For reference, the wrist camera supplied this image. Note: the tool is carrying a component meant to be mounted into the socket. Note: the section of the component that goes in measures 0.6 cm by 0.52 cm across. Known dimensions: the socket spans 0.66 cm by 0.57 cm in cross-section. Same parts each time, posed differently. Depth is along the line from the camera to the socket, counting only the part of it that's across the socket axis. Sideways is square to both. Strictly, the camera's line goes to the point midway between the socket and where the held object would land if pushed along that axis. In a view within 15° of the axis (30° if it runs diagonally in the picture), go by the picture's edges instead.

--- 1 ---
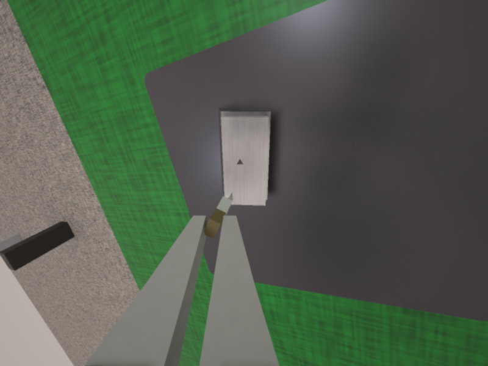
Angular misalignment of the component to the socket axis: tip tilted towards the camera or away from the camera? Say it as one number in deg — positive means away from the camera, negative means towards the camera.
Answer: 4
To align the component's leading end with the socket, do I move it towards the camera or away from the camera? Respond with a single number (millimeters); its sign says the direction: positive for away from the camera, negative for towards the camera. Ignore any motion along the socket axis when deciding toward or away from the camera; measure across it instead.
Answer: 0.1
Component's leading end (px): (230, 195)
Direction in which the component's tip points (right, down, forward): [0.16, -0.34, 0.93]

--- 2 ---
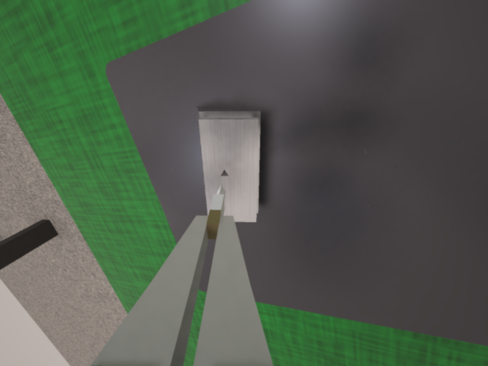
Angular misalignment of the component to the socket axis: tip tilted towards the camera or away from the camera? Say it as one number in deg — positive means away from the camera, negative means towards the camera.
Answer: 0
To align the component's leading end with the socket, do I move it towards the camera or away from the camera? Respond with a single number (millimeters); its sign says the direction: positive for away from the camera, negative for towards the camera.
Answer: 0.0
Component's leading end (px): (221, 189)
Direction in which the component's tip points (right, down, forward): [0.01, -0.47, 0.88]

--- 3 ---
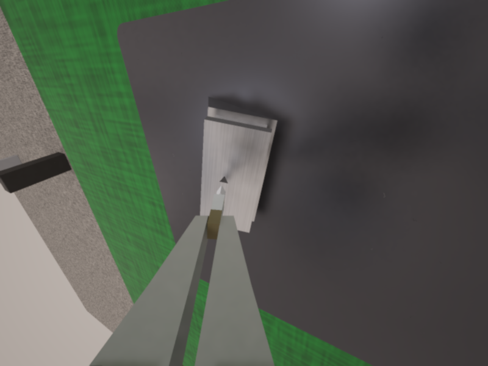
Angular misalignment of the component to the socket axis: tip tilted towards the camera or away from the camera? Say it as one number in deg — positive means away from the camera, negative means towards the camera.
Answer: 9
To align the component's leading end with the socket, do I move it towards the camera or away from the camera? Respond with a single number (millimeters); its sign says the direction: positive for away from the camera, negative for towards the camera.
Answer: -2.3
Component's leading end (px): (221, 189)
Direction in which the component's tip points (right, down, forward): [0.01, -0.47, 0.88]

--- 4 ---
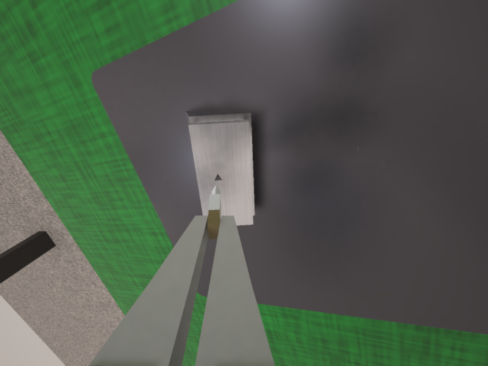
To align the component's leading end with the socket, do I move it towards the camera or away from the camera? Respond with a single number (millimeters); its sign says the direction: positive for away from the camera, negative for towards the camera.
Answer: 2.1
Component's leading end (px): (216, 189)
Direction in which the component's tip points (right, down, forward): [-0.08, -0.47, 0.88]

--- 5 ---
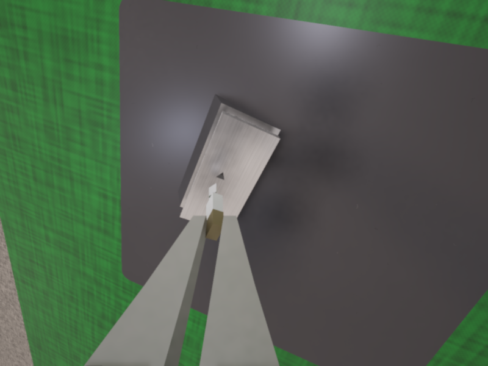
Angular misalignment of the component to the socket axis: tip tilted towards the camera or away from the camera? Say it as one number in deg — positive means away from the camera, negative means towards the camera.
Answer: -1
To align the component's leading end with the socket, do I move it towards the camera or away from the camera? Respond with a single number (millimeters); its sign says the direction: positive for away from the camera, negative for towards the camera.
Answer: -3.1
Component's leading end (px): (214, 187)
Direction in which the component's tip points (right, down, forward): [-0.11, -0.52, 0.85]

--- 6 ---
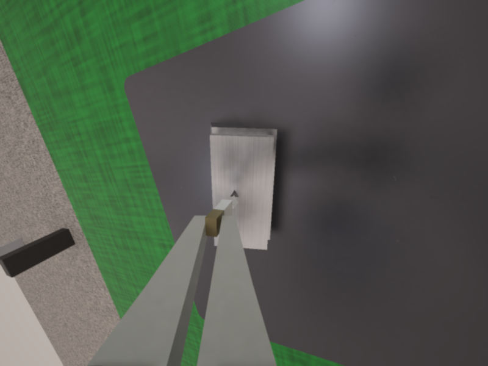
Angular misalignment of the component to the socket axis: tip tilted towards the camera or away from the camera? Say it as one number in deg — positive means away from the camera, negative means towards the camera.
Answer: 5
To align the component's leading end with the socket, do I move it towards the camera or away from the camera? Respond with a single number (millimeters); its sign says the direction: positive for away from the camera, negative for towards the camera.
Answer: -1.5
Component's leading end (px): (234, 199)
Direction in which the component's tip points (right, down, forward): [0.23, -0.26, 0.94]
